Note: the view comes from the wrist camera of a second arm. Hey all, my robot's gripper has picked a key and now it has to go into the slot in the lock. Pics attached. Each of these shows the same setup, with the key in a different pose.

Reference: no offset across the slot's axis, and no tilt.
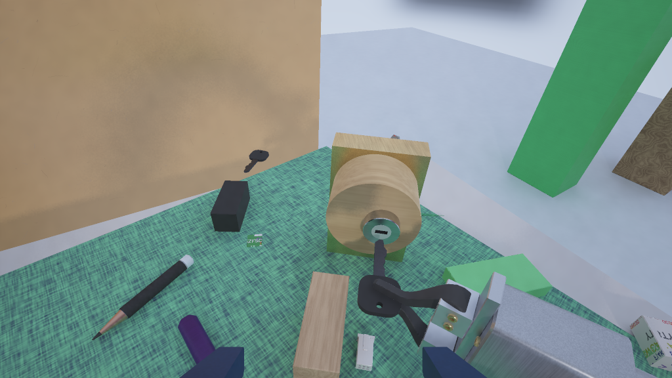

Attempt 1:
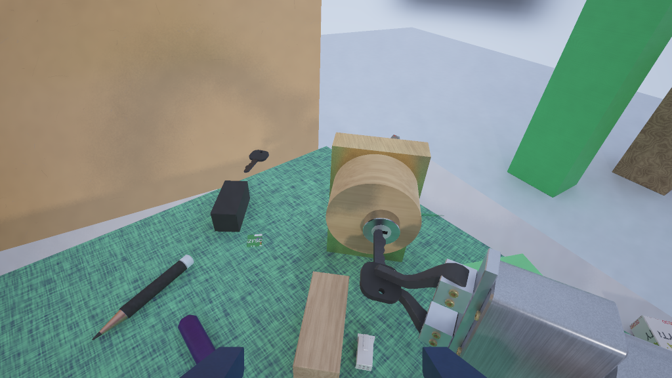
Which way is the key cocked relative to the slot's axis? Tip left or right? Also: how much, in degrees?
left, 2°

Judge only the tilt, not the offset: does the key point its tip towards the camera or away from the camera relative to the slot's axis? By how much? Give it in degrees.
0°

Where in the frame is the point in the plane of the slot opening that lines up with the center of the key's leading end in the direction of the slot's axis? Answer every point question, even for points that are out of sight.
[379, 230]

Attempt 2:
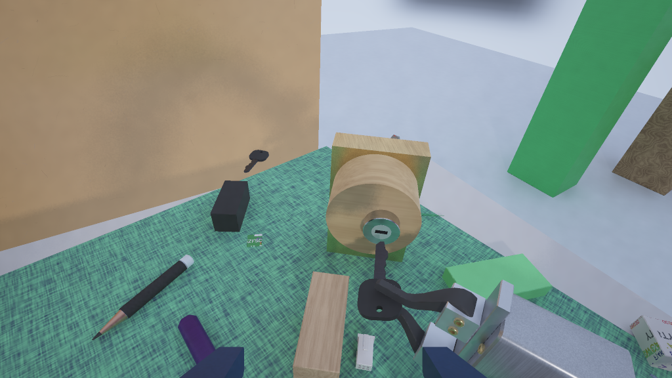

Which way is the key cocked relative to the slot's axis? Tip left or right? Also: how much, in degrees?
right, 1°

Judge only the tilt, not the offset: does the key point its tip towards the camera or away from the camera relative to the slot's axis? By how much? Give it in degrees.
towards, 1°

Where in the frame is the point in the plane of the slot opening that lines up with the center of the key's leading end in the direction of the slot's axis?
[382, 230]

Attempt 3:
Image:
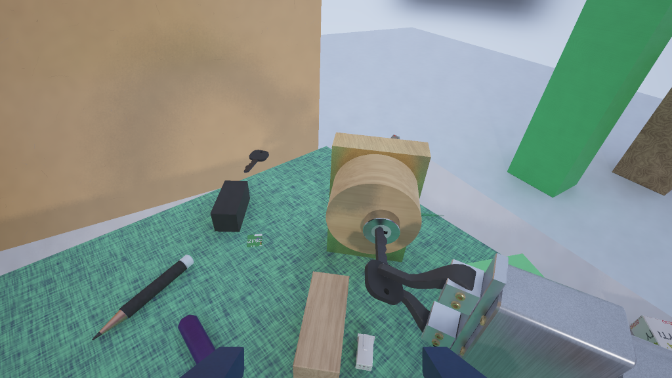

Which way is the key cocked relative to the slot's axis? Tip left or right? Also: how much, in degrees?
left, 4°

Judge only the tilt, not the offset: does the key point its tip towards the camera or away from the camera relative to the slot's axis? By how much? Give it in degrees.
towards, 2°

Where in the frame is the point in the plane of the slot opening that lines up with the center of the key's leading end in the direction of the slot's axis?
[380, 226]

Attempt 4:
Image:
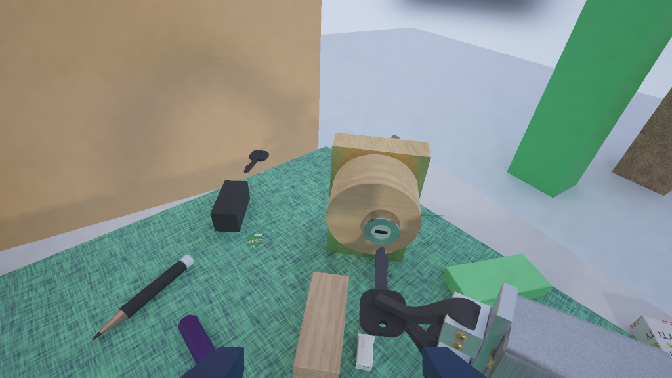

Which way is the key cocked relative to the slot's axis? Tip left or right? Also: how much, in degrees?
left, 2°

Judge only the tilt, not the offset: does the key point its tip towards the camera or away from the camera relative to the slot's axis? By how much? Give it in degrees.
towards, 3°

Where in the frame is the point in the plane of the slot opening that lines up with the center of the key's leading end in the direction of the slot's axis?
[382, 224]

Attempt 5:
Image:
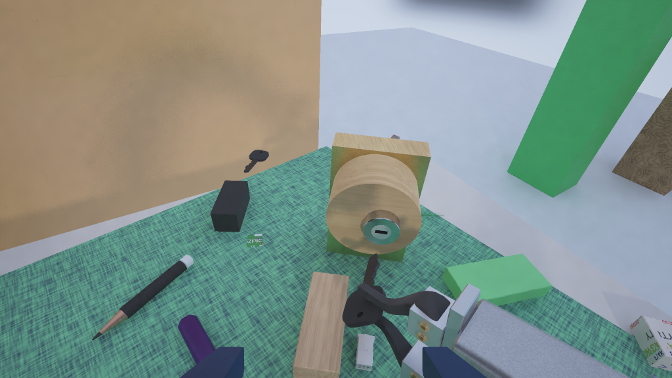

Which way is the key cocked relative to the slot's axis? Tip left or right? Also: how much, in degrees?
right, 7°

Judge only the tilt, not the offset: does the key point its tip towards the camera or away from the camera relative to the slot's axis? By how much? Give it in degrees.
away, 7°

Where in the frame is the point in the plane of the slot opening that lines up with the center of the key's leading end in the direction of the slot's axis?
[376, 237]
